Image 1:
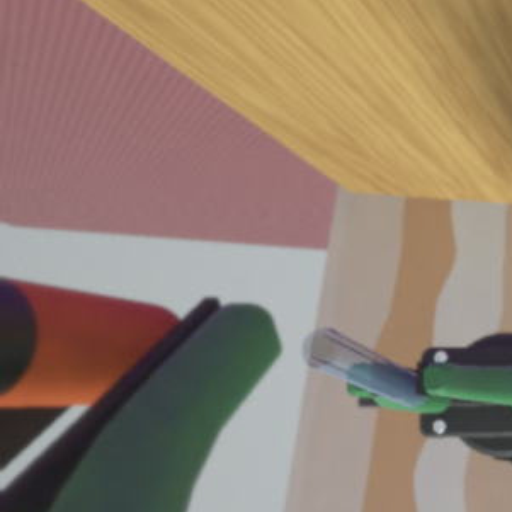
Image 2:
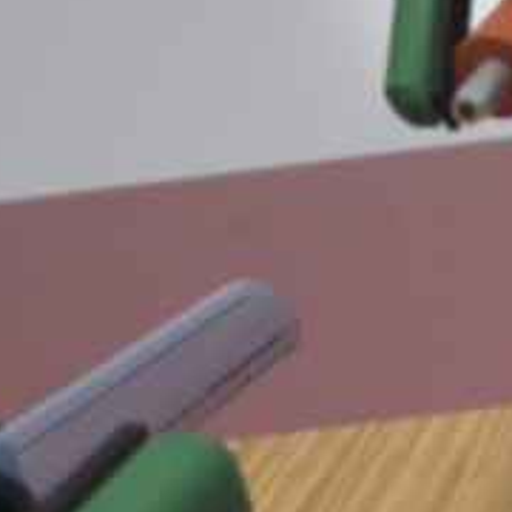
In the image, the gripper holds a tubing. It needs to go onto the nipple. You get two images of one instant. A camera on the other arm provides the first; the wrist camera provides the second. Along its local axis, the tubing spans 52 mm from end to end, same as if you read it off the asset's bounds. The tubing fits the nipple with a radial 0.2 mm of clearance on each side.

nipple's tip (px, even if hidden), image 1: (217, 359)
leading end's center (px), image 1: (321, 347)
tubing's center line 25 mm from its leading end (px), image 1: (372, 371)
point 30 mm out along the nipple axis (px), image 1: (312, 367)
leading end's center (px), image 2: (257, 321)
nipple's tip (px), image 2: (466, 111)
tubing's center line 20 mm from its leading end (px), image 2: (176, 381)
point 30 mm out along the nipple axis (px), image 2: (400, 191)
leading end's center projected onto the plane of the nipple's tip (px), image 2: (408, 150)
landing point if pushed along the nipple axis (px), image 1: (157, 324)

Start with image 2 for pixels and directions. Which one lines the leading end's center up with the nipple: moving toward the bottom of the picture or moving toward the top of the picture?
up

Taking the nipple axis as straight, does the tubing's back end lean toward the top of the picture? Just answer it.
yes

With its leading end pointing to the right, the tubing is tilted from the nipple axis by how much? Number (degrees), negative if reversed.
-3

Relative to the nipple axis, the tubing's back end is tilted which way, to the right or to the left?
right

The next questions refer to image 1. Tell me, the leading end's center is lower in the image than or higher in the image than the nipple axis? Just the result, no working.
higher
